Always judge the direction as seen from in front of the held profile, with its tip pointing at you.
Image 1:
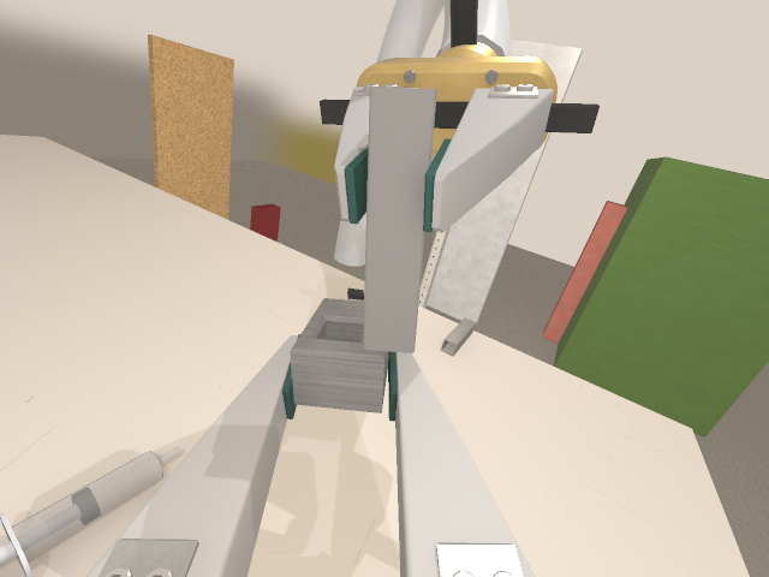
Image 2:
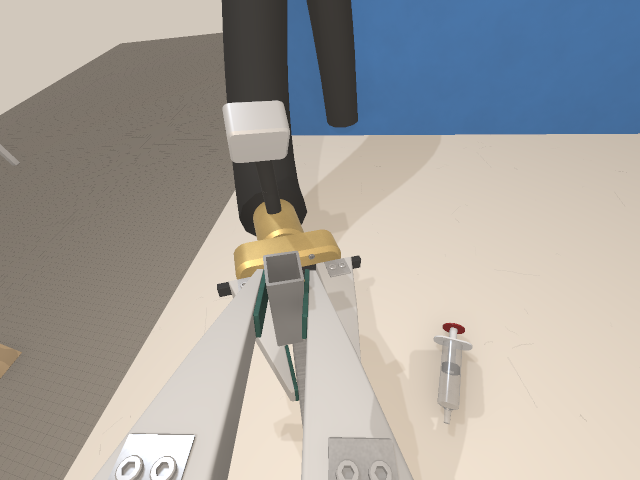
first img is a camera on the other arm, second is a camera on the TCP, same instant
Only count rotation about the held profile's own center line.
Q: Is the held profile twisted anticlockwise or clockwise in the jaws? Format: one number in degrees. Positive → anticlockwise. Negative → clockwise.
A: -13

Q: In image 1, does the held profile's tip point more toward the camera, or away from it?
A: away
